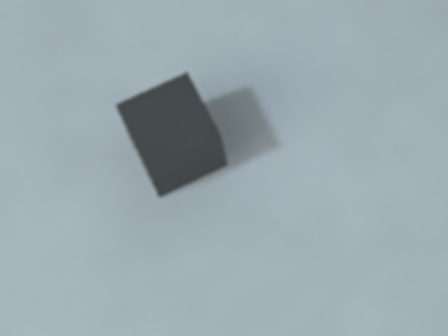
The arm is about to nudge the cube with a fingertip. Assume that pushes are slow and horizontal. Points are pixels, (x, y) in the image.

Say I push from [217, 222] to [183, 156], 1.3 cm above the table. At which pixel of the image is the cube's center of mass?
[173, 135]

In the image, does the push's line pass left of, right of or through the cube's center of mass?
Through it

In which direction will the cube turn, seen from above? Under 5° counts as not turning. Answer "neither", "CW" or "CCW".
neither
